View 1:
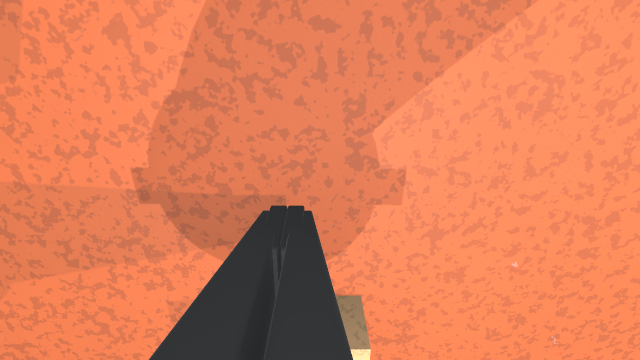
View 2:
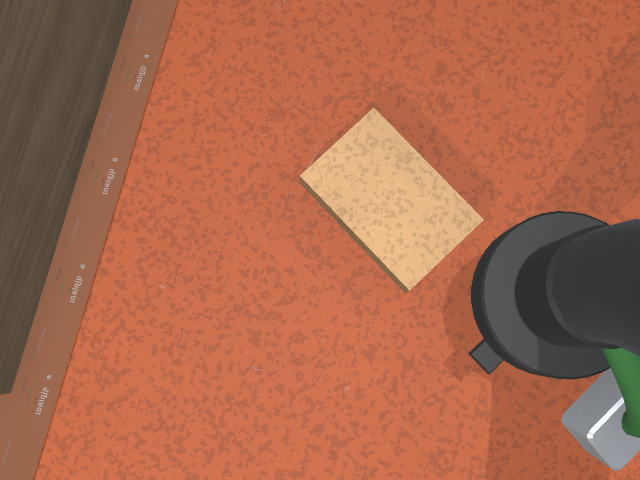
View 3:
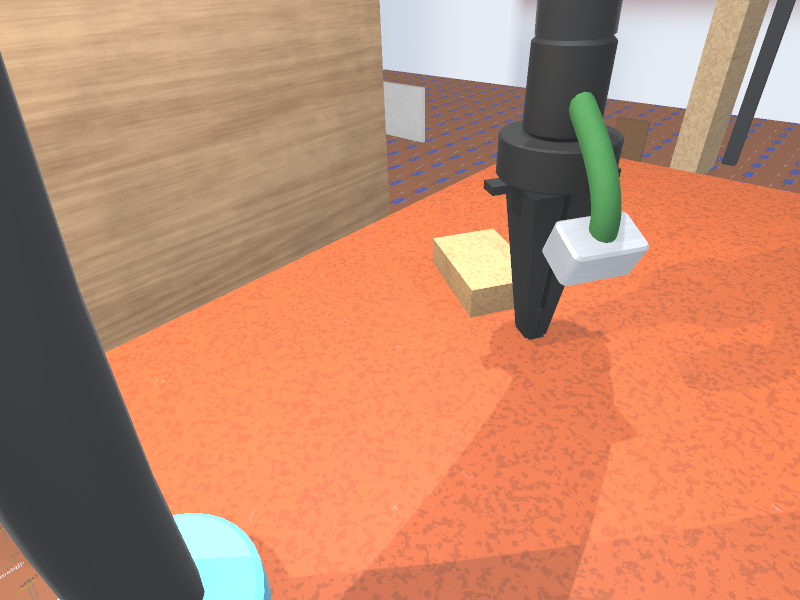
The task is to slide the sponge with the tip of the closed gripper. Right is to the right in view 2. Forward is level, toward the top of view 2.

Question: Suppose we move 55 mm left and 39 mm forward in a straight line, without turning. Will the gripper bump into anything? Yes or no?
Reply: Yes
